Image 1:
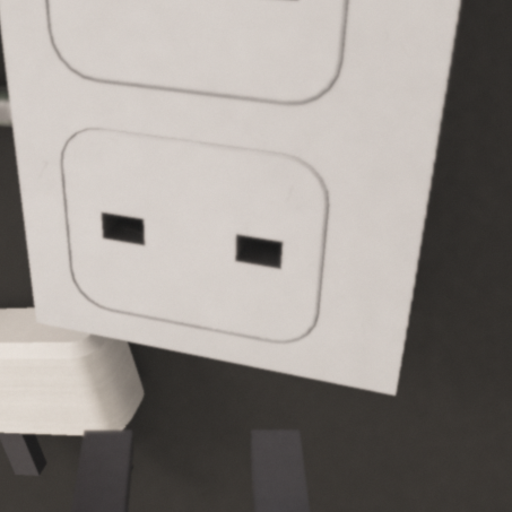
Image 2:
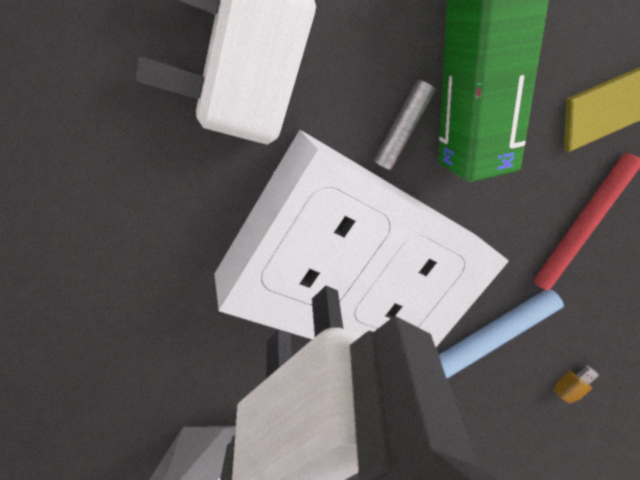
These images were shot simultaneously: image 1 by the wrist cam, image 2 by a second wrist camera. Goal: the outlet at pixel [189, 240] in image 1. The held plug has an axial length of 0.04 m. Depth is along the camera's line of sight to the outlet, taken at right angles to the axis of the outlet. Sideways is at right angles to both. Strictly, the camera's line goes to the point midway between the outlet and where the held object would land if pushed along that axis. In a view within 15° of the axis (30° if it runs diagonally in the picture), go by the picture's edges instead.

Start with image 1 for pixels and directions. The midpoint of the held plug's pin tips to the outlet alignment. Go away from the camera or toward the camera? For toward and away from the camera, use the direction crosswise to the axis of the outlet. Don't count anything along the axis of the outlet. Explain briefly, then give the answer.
Image 1: leading end at [191, 438], outlet at [189, 240]
Image 2: leading end at [300, 315], outlet at [326, 253]
Let g be the gap along the axis, d the offset away from image 1's camera, and s the offset to the right in image 1
s ≈ 13.5 mm
In image 1 it looks 22.2 mm out along the axis: 0.59 g + 0.81 d - 0.07 s = 22.2
In image 2 it looks 10.9 mm out along the axis: 0.59 g - 0.8 d + 0.12 s = 10.9
Solving: g = 27.4 mm, d = 8.6 mm
Answer: Toward
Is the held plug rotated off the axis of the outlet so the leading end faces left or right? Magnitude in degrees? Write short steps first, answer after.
Leading end at [191, 438]
10 mm back along its center line: [190, 498]
If it were straight, that would be at [167, 493]
The difference has a component of 23.5 px right
At about 8.12 px/mm, that's 23.5 / 8.12 = 2.9 mm
Its rear end leans asin(2.9 / 10) = 17° that way, so its leading end points left
Answer: Left, 17 degrees
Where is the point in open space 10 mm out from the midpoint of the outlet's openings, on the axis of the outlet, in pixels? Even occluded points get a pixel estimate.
[168, 274]
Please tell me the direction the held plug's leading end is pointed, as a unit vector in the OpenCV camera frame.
[0.00, -0.56, 0.83]
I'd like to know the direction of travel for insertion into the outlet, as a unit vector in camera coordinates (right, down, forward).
[0.30, -0.50, 0.81]
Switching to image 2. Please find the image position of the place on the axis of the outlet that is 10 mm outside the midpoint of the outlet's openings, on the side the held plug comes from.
[336, 269]
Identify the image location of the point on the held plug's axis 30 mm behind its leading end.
[306, 428]
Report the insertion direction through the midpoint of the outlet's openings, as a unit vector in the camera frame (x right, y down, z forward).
[-0.28, -0.48, 0.83]
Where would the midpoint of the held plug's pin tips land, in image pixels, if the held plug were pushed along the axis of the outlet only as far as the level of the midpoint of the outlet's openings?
[280, 261]
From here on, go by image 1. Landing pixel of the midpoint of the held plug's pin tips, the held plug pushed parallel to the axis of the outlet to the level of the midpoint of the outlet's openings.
[245, 319]
